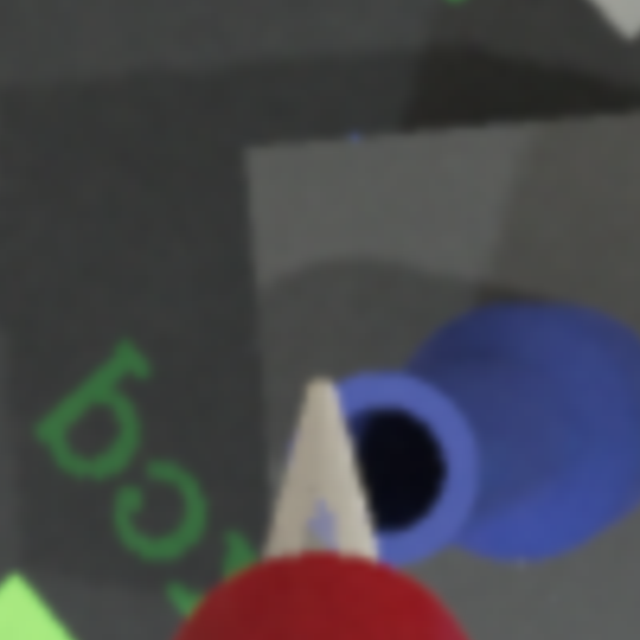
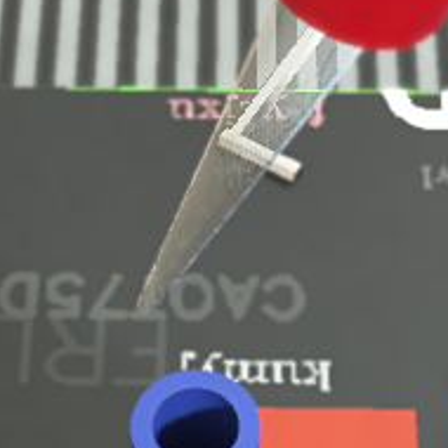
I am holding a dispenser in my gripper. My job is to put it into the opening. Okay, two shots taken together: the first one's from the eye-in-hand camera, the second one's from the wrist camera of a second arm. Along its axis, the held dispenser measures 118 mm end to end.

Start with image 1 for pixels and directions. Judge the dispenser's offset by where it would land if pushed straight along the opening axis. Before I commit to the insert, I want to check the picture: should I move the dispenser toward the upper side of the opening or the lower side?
Move it toward the lower side in the picture.
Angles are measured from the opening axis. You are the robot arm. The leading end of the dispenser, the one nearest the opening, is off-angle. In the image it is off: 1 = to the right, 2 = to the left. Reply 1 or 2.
2
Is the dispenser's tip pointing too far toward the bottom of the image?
No
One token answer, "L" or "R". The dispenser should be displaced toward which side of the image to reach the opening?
R
